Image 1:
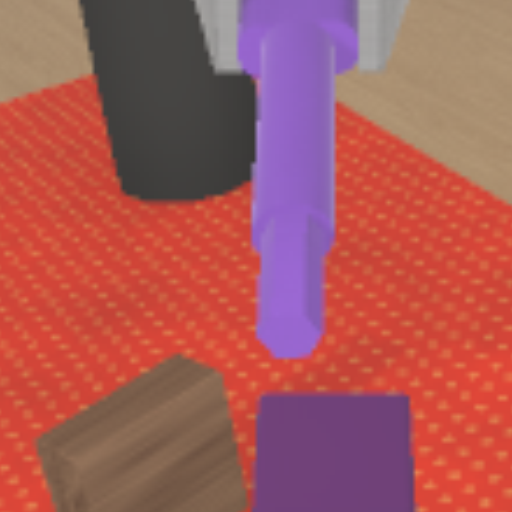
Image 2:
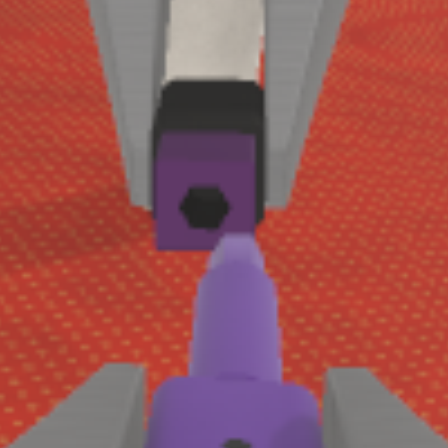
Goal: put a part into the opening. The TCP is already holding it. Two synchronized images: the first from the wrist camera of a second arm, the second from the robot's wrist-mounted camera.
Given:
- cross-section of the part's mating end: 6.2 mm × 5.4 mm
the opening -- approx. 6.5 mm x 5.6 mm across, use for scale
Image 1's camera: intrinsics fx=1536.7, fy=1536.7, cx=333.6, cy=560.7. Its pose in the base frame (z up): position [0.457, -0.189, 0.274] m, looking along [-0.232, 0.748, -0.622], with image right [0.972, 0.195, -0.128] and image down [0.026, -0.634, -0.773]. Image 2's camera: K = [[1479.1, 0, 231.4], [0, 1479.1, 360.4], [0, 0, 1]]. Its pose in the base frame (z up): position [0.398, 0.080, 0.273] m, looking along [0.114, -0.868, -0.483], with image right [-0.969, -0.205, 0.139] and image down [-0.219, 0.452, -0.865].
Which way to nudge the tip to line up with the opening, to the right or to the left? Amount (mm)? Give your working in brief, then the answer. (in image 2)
Tip at (237, 257), opening at (204, 207)
Gap along the axis ≈ 16.0 mm
Pushed straight in, it lands at (237, 219)
Its miss has a component of 33.5 px to the right
Scale that way ≈ 8.12 px/mm
Offset = 33.5 / 8.12 = 4.1 mm
Answer: 4.1 mm left
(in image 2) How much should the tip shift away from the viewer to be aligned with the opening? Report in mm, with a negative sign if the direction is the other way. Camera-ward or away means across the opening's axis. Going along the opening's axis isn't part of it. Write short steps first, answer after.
Image 2: tip at (237, 257), opening at (204, 207)
Image 1: tip at (289, 336), opening at (334, 442)
Let g be the gap along the axis, d the offset away from image 2's camera, and s the offset to the right in image 2
s ≈ 4.1 mm
In image 2 it looks 5.2 mm out along the axis: 0.26 g + 0.96 d - 0.04 s = 5.2
In image 1 it looks 9.7 mm out along the axis: 0.68 g - 0.74 d - 0.03 s = 9.7
Solving: g = 15.9 mm, d = 1.3 mm
Answer: -1.3
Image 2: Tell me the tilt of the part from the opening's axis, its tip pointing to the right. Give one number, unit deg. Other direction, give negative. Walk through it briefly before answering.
Tip at (237, 257)
50 mm back along its center line: (234, 419)
If it were straight, that would be at (233, 435)
The difference has a component of 0.2 px to the left
At about 12.27 px/mm, that's 0.2 / 12.27 = 0.0 mm
Its rear end leans asin(0.0 / 50) = 0° that way
Answer: 0
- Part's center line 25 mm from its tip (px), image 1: (294, 177)
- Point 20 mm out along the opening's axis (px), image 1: (334, 296)
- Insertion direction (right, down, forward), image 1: [0.00, 0.73, -0.68]
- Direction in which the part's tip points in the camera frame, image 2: [0.01, -0.33, 0.94]
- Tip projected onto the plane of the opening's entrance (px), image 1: (286, 455)
